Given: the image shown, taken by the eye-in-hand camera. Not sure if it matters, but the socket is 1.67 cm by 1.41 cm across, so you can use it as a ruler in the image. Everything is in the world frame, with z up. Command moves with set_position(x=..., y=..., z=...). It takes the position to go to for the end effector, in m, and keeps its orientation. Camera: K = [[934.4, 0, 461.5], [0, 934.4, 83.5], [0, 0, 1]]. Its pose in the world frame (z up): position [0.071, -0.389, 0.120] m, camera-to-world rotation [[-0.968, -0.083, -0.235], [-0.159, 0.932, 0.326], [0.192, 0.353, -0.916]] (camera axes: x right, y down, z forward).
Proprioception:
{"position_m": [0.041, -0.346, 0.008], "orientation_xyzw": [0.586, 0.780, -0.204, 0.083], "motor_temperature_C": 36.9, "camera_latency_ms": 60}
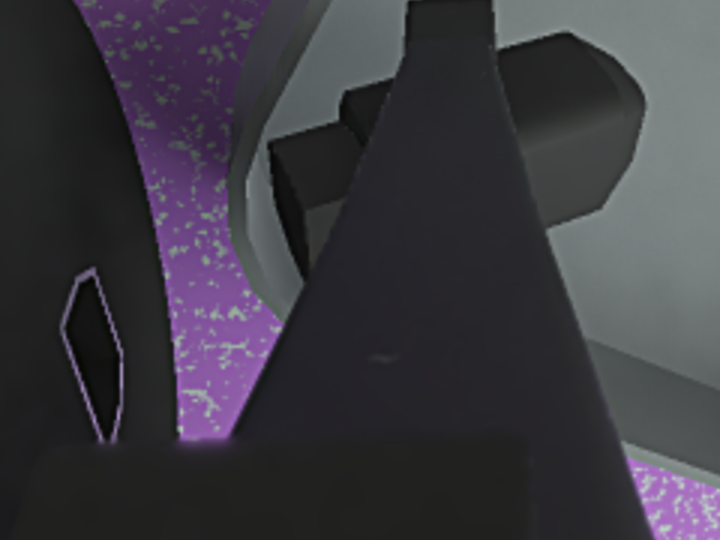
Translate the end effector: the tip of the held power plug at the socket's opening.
set_position(x=0.061, y=-0.331, z=0.014)
